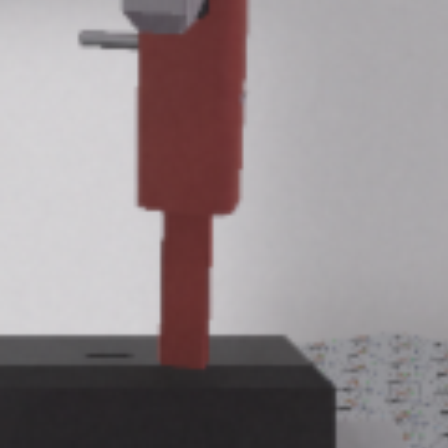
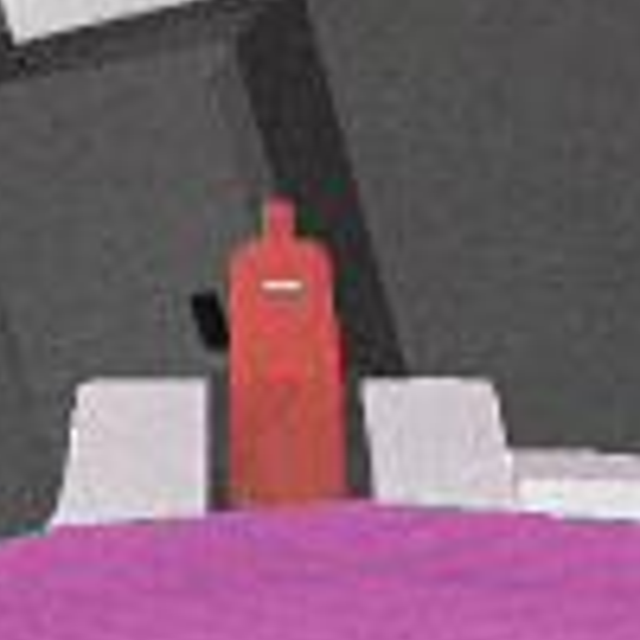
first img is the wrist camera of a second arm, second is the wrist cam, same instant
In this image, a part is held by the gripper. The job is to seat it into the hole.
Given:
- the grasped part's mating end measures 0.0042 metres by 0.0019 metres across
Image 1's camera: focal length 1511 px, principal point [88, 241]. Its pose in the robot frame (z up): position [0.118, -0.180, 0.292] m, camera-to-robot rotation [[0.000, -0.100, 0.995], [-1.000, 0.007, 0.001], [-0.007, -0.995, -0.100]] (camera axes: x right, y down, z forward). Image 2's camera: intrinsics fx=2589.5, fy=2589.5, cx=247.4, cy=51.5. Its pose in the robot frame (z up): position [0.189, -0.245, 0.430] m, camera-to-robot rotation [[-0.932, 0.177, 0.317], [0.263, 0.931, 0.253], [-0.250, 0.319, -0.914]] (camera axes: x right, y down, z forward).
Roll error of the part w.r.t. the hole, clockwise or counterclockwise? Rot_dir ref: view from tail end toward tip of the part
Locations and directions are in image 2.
clockwise
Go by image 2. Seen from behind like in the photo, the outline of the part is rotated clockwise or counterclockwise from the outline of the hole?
clockwise
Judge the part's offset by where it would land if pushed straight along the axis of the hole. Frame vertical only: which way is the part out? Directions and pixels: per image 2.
Toward the top
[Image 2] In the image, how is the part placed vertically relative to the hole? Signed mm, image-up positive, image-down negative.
+8.1 mm
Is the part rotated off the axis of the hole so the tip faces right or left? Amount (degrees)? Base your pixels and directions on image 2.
left, 17 degrees
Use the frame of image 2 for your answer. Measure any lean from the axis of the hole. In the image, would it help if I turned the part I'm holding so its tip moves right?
Yes
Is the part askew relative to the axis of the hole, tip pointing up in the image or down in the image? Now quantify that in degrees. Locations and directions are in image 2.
down, 5 degrees
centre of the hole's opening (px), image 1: [108, 356]
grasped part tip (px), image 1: [183, 362]
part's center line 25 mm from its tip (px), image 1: [191, 78]
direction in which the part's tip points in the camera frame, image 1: [0.00, 0.93, 0.36]
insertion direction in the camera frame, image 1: [0.00, 1.00, 0.07]
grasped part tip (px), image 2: [277, 228]
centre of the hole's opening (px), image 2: [210, 322]
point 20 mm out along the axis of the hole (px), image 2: [118, 450]
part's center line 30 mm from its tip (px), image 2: [284, 391]
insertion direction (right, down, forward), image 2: [0.28, -0.32, 0.90]
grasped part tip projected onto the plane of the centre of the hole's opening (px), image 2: [279, 225]
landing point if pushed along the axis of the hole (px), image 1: [183, 368]
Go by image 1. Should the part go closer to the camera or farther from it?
Farther
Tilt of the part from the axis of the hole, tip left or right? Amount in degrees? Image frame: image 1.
left, 1 degree
